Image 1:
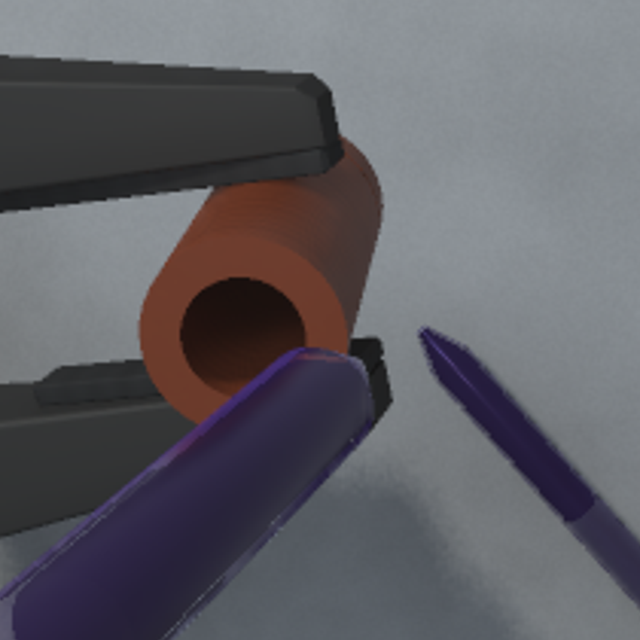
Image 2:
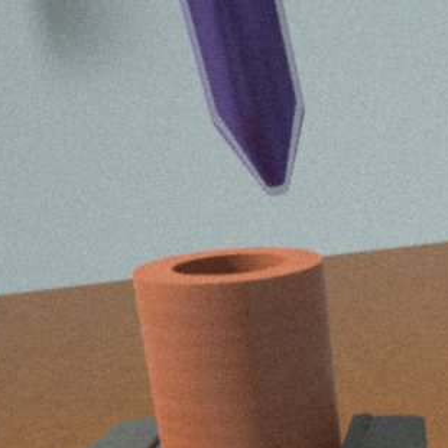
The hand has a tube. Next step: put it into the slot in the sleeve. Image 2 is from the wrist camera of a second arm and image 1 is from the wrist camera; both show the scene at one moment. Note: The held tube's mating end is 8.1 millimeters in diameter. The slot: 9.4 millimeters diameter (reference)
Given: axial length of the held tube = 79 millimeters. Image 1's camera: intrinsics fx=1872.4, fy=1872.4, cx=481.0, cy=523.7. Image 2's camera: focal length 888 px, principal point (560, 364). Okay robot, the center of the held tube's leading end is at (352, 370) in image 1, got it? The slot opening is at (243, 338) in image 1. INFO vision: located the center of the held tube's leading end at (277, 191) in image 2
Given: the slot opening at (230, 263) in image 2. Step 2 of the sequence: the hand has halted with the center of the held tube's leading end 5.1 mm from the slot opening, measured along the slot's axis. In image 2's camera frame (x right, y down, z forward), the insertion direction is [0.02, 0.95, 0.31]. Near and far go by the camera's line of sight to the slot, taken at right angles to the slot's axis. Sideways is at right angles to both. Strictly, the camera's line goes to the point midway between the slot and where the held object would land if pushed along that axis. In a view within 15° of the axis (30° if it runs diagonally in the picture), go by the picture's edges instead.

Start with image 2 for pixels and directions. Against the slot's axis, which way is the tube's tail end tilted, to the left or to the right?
left

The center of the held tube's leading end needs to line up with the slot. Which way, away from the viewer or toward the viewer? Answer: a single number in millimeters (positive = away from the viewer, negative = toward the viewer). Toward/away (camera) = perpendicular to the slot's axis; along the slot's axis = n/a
-7

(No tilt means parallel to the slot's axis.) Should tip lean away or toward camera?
toward

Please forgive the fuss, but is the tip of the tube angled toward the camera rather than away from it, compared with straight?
No
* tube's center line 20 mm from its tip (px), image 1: (246, 469)
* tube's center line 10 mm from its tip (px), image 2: (251, 84)
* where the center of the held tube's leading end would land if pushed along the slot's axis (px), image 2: (283, 245)
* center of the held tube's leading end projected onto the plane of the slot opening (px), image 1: (358, 348)
